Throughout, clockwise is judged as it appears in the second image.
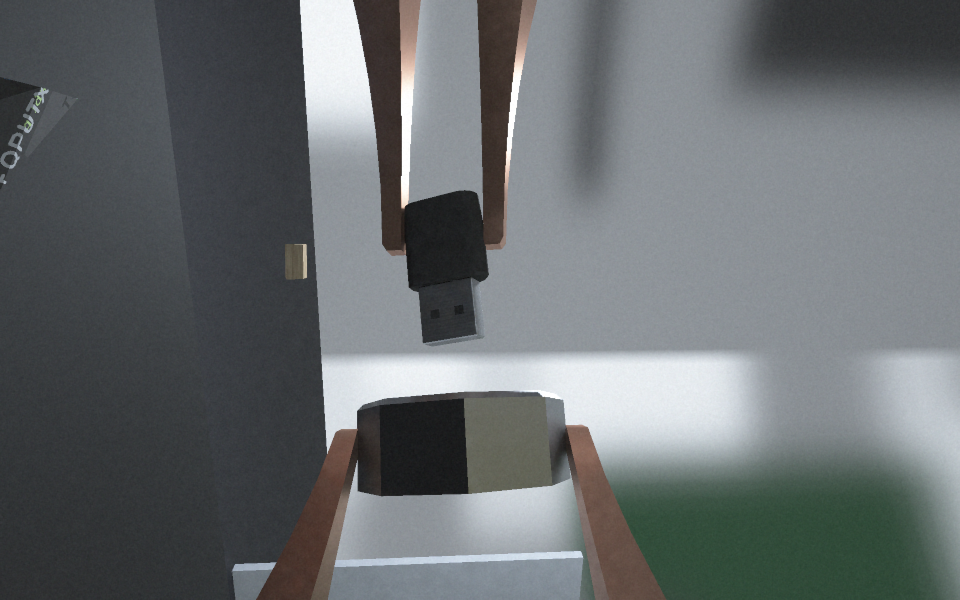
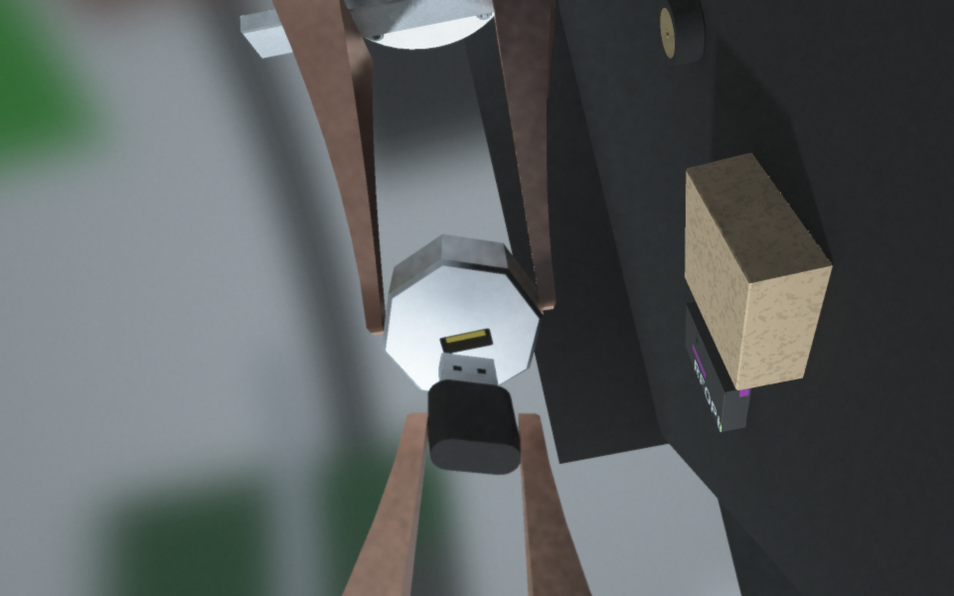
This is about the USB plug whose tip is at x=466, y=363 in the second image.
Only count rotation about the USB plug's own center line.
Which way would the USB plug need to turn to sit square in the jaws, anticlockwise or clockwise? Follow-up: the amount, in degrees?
Anticlockwise, 12°
